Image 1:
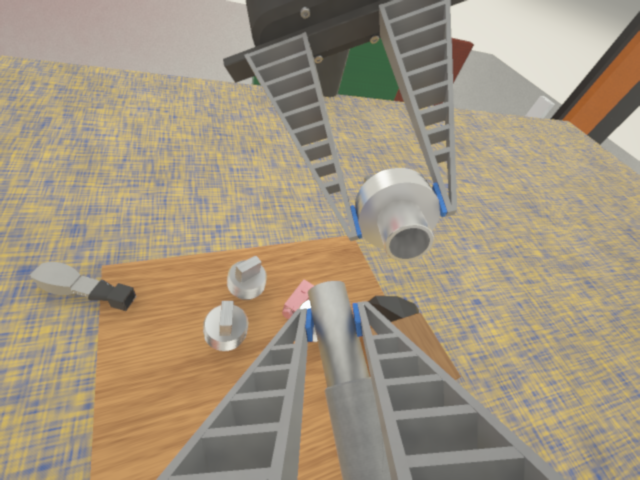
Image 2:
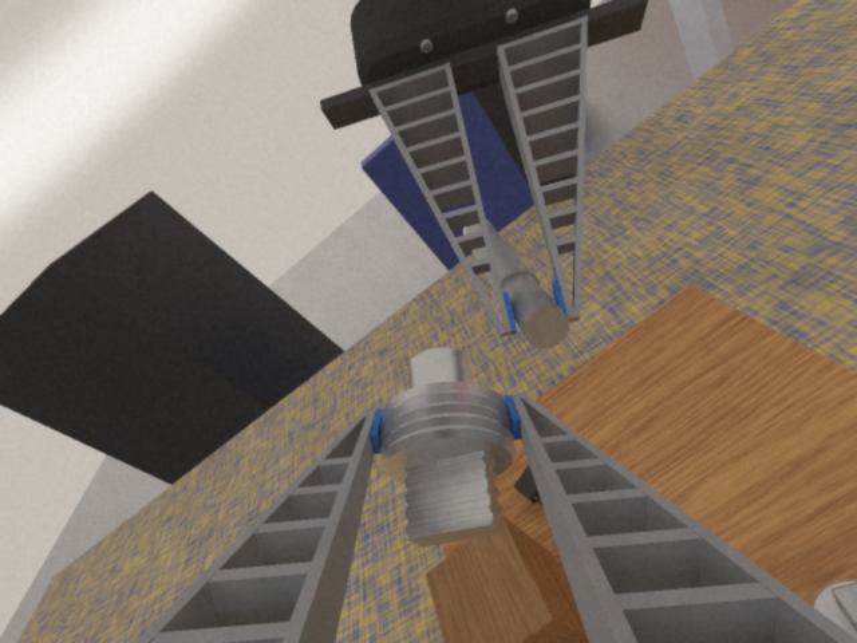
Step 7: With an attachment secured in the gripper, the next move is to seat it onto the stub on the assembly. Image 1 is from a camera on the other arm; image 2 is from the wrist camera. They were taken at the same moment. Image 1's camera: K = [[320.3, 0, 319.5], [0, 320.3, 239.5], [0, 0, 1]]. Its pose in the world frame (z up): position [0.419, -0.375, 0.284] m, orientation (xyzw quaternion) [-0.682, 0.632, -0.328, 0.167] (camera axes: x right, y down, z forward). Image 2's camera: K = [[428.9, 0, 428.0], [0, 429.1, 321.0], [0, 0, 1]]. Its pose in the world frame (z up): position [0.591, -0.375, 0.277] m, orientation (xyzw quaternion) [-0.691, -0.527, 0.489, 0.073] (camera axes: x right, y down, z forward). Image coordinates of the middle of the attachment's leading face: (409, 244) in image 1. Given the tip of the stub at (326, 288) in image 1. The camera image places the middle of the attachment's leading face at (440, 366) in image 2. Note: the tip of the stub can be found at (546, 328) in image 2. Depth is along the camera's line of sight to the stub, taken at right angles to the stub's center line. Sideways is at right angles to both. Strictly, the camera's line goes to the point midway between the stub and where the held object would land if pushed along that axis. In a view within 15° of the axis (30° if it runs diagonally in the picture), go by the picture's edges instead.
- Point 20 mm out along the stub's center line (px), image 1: (315, 244)
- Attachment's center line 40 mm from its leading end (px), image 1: (388, 191)
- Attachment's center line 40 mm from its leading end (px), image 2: (452, 500)
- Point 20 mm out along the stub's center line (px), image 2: (569, 359)
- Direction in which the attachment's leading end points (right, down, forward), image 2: [-0.06, -0.75, 0.65]
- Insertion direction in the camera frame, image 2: [-0.06, -0.42, 0.90]
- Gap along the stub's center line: 9 mm
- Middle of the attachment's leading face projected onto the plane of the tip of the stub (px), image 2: (437, 351)
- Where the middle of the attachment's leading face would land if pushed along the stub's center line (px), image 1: (417, 264)
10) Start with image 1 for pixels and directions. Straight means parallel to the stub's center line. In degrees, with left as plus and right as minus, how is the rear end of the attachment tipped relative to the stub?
-3°
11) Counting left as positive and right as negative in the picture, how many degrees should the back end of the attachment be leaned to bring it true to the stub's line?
3°
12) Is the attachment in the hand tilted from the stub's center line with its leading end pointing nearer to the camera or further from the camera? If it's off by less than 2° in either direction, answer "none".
Nearer
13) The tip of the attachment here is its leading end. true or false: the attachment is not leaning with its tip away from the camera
true
